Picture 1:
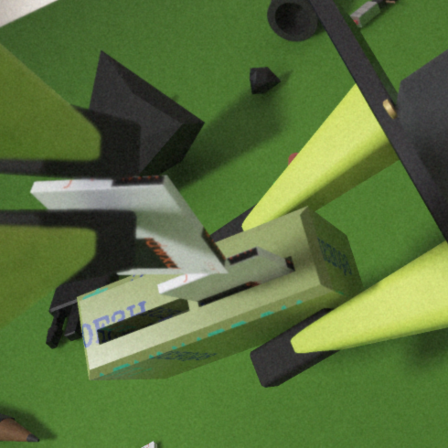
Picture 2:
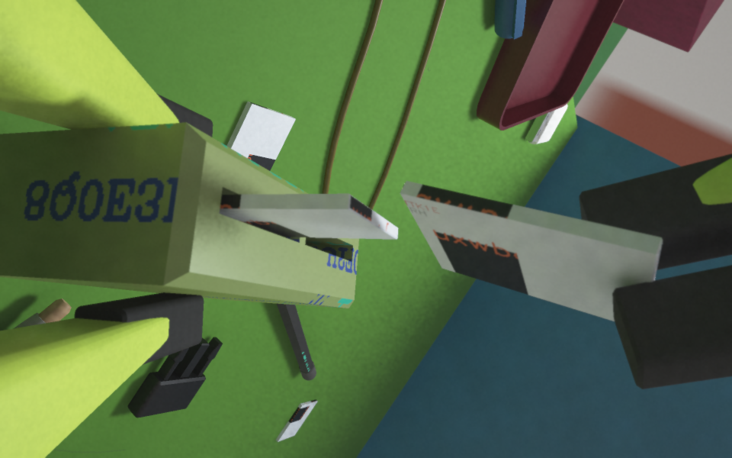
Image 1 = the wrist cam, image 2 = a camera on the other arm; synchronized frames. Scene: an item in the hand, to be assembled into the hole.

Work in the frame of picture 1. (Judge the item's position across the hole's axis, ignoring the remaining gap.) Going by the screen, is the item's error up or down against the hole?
The error is up on the screen.
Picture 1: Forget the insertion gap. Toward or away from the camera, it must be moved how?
Away from the camera
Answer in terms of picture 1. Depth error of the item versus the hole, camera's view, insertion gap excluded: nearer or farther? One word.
nearer
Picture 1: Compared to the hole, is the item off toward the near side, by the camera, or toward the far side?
Toward the near side, 20.9 mm.
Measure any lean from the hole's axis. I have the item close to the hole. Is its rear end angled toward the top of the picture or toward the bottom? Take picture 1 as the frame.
Top
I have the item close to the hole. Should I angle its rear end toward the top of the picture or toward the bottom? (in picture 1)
Bottom
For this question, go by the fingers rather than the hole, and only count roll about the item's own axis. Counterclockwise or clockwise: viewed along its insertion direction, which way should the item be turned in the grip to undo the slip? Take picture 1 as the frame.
It should be turned clockwise in the grip.
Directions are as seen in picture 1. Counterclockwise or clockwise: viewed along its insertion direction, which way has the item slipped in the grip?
It has slipped counterclockwise in the grip.
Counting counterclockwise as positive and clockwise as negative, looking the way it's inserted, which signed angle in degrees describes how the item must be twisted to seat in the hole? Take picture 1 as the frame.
18°
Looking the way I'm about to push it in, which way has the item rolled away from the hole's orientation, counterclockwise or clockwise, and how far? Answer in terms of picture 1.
Clockwise, 18°.
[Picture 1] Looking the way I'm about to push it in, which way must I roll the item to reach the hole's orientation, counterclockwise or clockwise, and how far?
Counterclockwise, 18°.
